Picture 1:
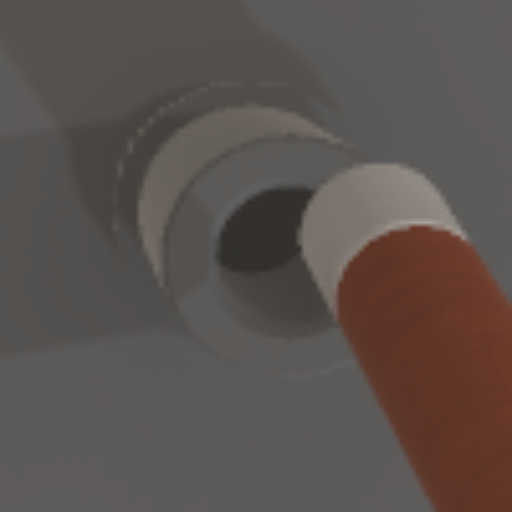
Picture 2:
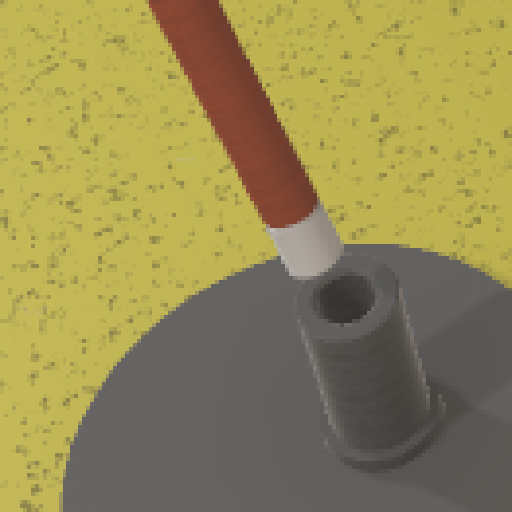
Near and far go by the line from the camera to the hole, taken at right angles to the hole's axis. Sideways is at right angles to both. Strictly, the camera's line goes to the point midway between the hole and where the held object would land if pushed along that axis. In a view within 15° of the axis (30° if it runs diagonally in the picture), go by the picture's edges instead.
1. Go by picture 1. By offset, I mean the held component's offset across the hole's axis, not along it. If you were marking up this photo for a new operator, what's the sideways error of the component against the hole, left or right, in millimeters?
Right, 3.7 mm
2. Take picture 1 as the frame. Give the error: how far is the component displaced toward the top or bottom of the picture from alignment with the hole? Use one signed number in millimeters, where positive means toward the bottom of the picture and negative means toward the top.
-4.2 mm
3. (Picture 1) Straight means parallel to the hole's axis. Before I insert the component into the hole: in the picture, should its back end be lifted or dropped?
Lifted
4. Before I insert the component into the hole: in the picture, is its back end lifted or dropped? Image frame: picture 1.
Dropped
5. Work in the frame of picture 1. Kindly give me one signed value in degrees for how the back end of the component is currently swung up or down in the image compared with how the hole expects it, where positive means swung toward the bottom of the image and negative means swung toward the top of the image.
+17.6°
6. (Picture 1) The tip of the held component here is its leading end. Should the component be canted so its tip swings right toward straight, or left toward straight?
Right
